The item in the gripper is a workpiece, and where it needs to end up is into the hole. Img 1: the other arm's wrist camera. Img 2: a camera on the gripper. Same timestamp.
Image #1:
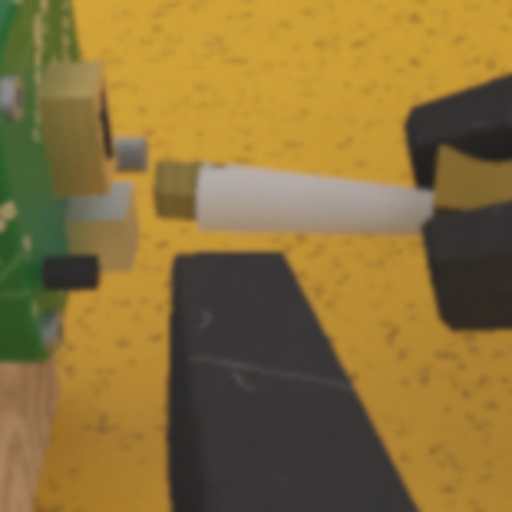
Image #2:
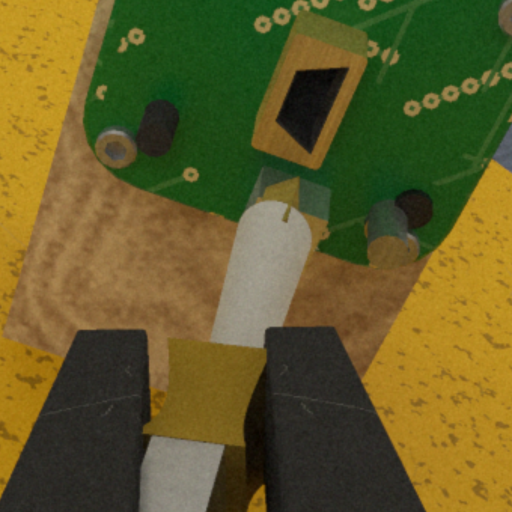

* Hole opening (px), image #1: (105, 128)
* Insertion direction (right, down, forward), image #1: [-0.97, 0.02, 0.23]
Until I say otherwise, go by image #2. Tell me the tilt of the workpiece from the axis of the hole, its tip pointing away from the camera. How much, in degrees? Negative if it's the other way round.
-3
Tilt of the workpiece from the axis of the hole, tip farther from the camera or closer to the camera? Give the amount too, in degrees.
3 degrees closer
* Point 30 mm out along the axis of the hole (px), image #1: (349, 117)
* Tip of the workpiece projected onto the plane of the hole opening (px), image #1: (117, 194)
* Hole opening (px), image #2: (307, 104)
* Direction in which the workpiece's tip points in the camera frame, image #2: [0.23, -0.65, 0.73]
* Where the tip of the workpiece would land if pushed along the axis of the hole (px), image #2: (285, 186)
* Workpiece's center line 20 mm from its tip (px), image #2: (250, 314)
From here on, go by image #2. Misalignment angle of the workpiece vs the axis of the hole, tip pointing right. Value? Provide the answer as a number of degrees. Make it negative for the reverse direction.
5
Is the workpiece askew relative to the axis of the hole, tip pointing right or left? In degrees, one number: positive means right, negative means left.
5
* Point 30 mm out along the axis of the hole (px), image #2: (291, 246)
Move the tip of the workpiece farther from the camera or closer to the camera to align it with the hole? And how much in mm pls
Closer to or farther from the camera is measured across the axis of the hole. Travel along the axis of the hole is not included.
11 mm closer
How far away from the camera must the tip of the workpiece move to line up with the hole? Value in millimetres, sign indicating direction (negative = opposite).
-11
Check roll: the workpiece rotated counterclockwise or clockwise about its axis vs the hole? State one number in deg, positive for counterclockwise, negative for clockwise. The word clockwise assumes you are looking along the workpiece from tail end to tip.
20
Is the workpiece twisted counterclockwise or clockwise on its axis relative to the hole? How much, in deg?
20 degrees counterclockwise
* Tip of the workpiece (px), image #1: (156, 193)
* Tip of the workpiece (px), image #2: (282, 207)
